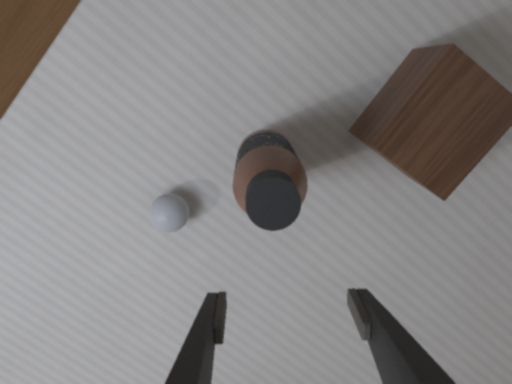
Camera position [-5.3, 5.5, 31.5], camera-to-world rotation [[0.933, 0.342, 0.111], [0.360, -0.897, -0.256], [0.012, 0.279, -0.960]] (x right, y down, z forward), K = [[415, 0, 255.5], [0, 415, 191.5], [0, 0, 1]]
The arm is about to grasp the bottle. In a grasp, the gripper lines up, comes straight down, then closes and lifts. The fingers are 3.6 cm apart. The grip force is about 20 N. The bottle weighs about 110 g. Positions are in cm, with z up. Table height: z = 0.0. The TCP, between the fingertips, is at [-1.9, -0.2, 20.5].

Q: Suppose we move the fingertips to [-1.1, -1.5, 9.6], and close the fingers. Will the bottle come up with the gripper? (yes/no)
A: no
